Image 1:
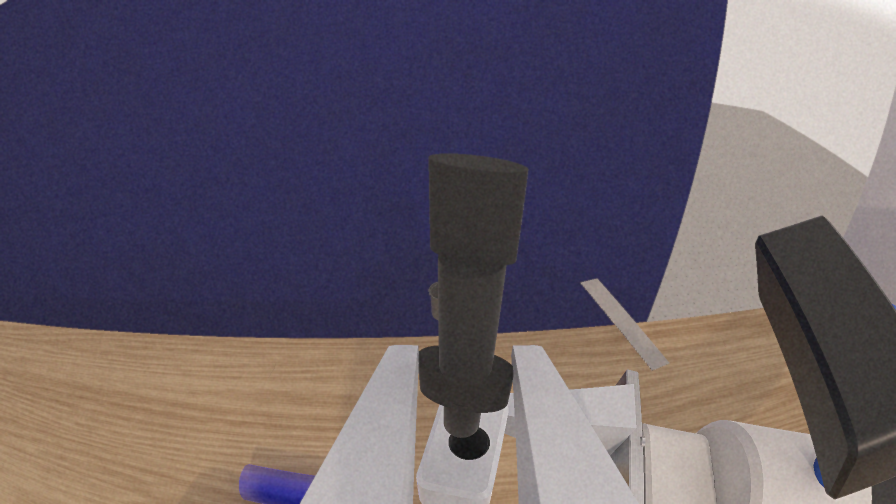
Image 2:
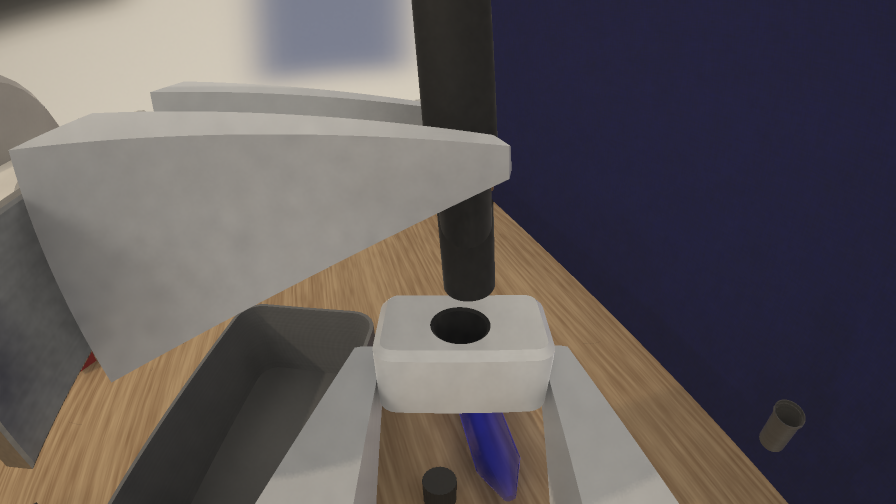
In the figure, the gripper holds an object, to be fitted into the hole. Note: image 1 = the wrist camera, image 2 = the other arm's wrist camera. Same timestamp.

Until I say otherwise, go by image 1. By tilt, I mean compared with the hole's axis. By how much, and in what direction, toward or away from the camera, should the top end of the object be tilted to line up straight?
4° away from the camera

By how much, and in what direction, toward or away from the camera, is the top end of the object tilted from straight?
4° toward the camera

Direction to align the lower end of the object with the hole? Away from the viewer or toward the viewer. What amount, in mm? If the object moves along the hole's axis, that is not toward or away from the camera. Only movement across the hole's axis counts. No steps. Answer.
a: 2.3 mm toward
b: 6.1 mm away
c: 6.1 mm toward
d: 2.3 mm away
a

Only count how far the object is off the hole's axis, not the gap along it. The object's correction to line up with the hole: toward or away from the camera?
Toward

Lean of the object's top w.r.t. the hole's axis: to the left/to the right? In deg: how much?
right, 1°

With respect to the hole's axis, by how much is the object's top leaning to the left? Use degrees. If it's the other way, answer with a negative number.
-1

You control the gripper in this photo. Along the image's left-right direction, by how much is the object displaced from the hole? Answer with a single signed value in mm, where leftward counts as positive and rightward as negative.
+2.6 mm
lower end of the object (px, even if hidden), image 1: (461, 422)
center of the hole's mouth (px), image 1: (469, 442)
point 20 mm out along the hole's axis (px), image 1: (471, 405)
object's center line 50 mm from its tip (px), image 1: (469, 306)
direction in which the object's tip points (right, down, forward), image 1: [-0.01, 0.77, 0.63]
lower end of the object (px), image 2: (469, 287)
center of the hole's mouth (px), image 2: (460, 324)
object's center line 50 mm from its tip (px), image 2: (453, 28)
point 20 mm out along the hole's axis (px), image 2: (462, 238)
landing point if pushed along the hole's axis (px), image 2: (468, 316)
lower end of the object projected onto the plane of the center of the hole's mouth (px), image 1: (460, 435)

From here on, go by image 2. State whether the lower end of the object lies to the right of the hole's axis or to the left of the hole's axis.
right

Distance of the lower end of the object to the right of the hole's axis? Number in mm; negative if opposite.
1.7

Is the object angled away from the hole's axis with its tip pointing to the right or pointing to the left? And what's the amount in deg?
right, 4°

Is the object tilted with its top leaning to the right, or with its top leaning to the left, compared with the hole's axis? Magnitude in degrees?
left, 4°
